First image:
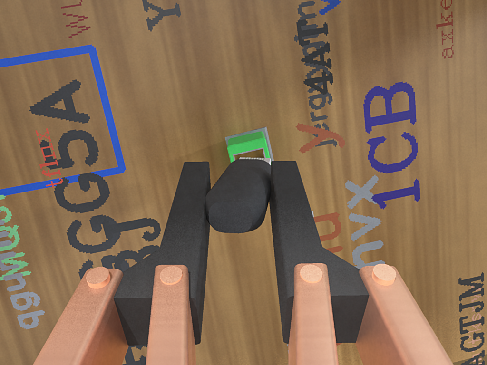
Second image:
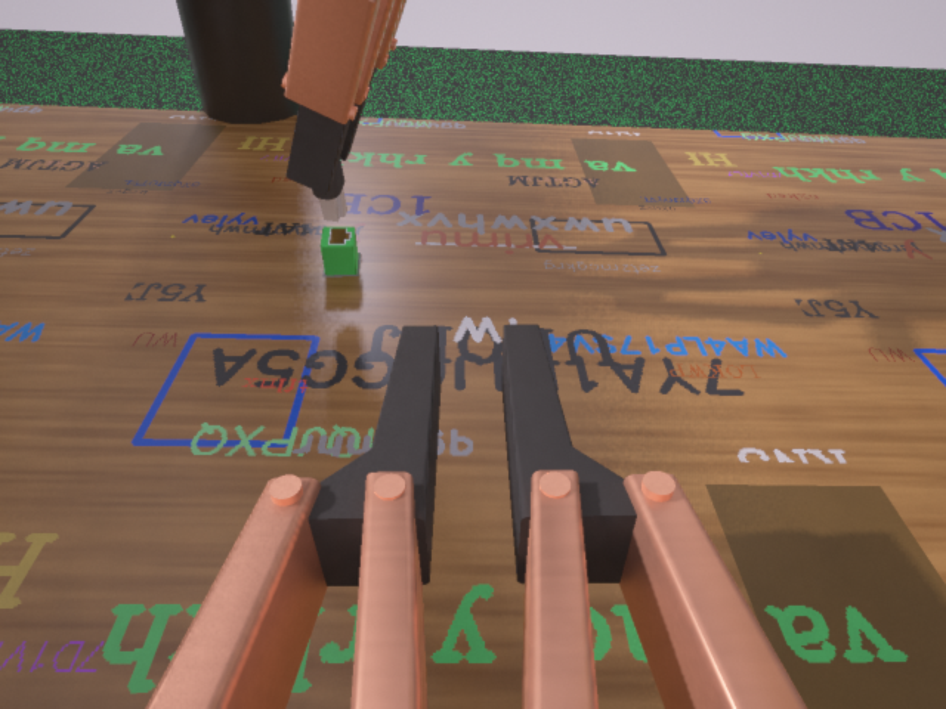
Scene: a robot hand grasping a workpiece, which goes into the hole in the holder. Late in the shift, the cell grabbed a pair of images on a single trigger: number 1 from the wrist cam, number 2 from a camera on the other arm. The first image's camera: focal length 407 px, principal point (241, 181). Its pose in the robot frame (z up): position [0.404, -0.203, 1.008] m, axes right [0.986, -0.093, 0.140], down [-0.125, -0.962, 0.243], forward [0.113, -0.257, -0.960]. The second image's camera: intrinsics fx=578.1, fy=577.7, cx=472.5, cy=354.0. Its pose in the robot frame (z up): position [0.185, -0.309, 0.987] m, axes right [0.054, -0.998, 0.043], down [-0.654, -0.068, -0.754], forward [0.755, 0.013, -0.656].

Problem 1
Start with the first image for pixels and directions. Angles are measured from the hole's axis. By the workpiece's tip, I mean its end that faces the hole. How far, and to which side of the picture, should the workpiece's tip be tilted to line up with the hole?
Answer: 9° to the left

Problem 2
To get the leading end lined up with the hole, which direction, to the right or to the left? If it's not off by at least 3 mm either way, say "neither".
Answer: neither

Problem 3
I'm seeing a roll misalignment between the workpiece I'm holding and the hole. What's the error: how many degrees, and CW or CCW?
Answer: 13° CW
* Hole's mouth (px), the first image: (250, 160)
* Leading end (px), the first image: (255, 166)
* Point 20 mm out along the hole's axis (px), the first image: (251, 172)
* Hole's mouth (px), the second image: (337, 236)
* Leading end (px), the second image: (334, 212)
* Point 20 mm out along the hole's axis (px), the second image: (332, 200)
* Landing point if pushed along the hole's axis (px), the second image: (337, 234)
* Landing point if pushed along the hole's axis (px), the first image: (254, 158)

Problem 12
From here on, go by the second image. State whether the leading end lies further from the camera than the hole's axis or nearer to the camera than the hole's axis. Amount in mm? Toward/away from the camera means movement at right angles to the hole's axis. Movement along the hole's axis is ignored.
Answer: Further, 1.7 mm

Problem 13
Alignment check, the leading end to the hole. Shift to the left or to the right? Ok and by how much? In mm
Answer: Left, 0.2 mm
